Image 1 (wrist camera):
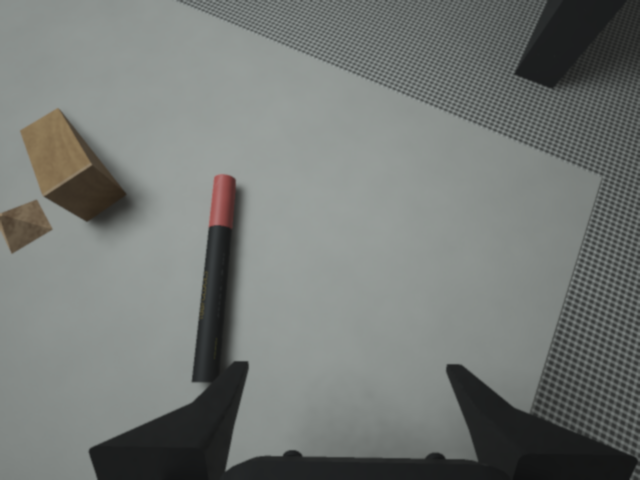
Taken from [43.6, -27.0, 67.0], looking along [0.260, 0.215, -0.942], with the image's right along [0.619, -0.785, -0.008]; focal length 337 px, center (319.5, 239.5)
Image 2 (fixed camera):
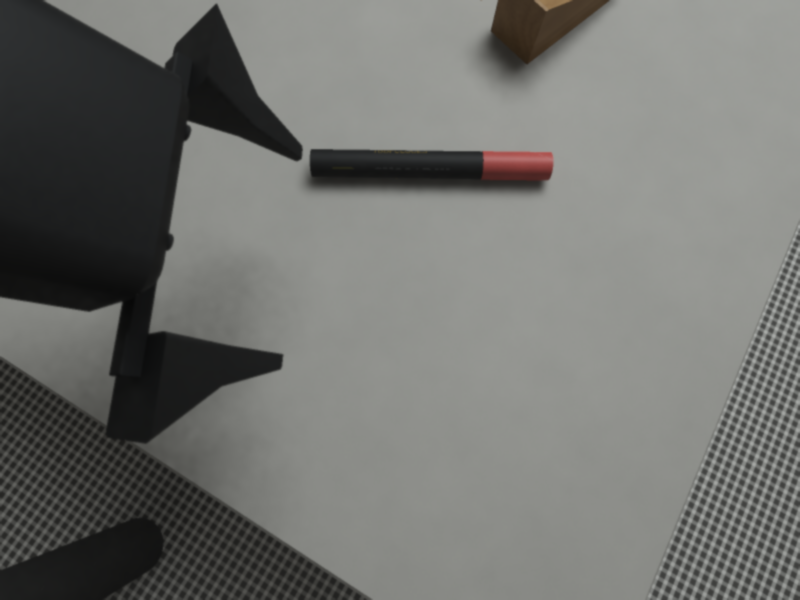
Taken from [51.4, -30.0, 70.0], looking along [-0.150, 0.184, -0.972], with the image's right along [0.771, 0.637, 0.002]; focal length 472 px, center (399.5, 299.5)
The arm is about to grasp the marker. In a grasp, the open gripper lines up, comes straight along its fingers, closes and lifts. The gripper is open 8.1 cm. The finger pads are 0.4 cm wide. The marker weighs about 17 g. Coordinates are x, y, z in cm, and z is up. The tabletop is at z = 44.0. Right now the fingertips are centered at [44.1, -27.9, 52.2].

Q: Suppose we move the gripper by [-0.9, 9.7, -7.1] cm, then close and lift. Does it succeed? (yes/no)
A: yes
